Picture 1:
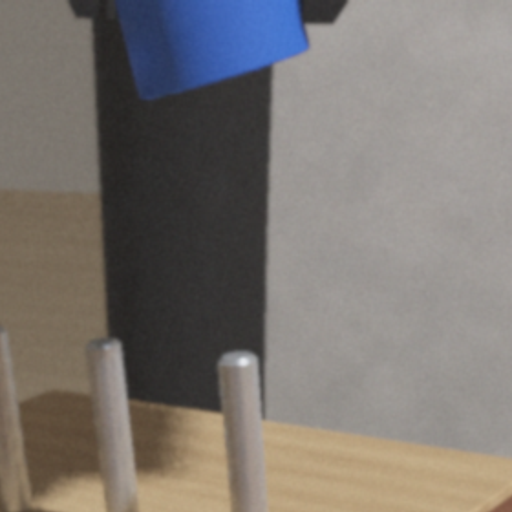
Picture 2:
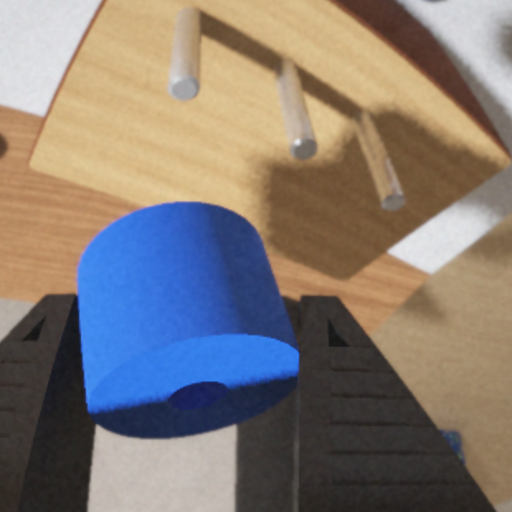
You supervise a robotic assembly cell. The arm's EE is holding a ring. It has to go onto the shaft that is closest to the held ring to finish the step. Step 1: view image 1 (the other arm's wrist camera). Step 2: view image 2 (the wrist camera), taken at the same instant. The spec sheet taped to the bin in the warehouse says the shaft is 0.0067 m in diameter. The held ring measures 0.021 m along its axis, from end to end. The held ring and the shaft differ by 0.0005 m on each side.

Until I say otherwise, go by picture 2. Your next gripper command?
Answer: Tilt the ring's tail end 9° left and 2° away from the camera, pivoting on its leading end. Move the ring 1.0 mm right and 2.8 mm toward the camera. Then slide it straight on.
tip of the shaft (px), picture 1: (237, 355)
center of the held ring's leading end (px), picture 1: (224, 73)
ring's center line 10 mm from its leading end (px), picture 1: (209, 9)
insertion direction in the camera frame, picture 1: [0.12, 0.92, 0.38]
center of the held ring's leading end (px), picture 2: (171, 270)
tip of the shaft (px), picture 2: (183, 90)
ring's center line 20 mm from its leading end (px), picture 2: (197, 391)
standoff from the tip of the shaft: 45.8 mm
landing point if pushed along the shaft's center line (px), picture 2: (178, 101)
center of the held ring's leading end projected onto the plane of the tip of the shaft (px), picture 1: (245, 351)

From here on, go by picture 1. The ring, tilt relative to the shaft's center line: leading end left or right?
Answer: right
